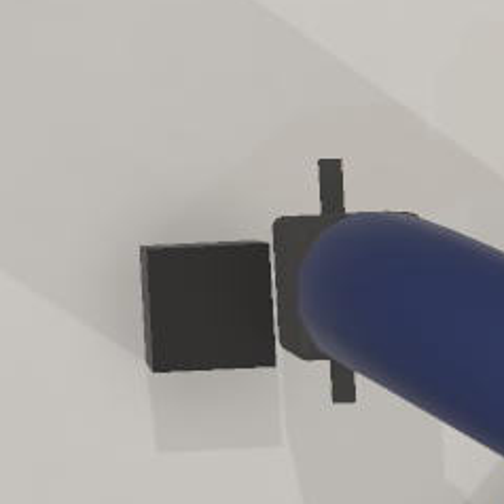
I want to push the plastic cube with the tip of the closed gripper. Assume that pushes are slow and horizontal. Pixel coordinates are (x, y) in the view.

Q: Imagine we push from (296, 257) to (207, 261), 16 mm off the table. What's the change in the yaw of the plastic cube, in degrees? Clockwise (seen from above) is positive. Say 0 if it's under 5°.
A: -24
